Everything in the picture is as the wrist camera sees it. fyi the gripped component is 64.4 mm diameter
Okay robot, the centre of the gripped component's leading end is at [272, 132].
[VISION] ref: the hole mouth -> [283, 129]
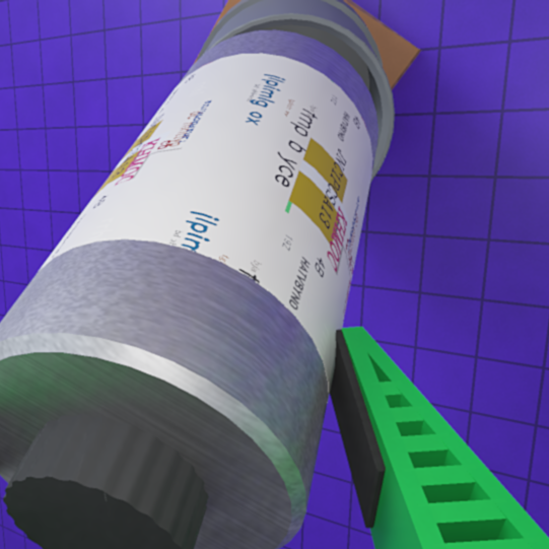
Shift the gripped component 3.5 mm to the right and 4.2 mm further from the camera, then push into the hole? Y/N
No. Tilt the gripped component's back end 9° to the right and 11° nearer to the camera, pivoting on its leading end. Then make that move, and push it straight in.
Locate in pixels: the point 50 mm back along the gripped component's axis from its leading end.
[232, 222]
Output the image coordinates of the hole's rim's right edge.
[381, 133]
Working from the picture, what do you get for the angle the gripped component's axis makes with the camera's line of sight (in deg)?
29°
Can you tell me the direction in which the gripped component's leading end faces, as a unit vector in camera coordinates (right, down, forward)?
[0.31, -0.65, 0.69]
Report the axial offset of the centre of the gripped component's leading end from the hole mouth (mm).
18.6 mm
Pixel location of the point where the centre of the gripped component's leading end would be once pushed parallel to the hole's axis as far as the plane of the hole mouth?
[273, 116]
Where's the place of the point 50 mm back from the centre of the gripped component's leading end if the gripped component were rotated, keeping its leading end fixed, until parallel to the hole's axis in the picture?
[265, 192]
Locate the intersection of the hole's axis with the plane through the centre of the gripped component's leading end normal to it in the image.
[282, 146]
